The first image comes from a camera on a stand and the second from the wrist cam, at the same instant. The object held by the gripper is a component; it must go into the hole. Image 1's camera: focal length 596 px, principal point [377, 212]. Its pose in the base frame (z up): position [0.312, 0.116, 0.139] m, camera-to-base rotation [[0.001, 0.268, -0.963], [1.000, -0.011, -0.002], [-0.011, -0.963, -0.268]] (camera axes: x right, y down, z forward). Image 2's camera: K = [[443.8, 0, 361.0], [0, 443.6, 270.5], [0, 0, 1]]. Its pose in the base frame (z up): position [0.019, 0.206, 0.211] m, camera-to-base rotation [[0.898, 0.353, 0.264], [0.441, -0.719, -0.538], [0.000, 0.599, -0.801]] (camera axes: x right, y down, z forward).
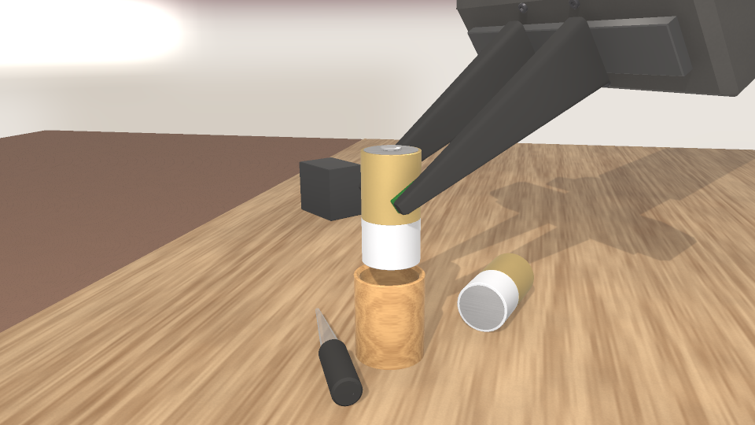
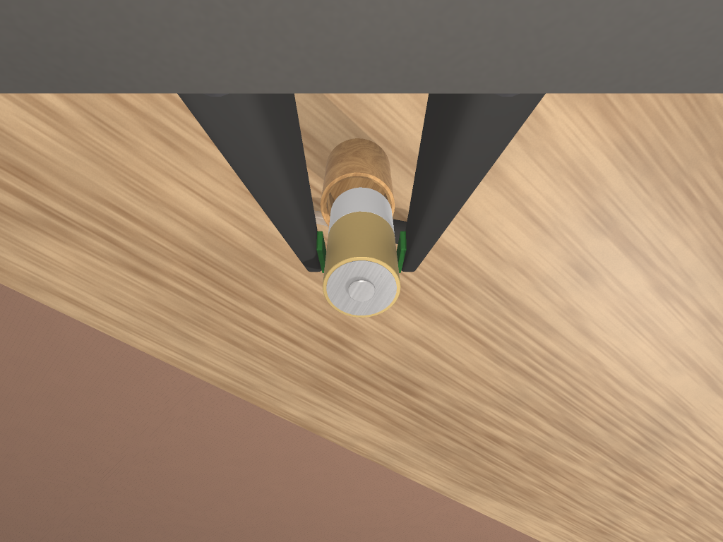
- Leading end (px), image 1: [391, 260]
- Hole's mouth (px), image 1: [389, 272]
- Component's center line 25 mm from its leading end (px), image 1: [391, 206]
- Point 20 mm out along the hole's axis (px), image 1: [389, 230]
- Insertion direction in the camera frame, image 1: [0.01, 0.96, 0.27]
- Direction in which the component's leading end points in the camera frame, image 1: [0.01, 0.96, 0.27]
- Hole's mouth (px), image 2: [357, 207]
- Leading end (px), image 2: [361, 215]
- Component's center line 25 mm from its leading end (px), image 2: [361, 247]
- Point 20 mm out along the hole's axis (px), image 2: [357, 232]
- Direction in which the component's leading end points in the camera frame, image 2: [0.00, -0.60, 0.80]
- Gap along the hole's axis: 6.6 mm
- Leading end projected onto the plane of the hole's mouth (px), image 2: [361, 207]
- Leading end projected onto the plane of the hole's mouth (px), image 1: [391, 274]
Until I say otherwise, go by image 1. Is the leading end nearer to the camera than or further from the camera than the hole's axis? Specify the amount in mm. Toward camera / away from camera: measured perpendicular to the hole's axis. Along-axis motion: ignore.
1.4 mm nearer
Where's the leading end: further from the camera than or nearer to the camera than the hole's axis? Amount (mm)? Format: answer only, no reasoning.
1.4 mm nearer
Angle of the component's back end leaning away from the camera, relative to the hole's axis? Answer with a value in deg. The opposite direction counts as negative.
0.0
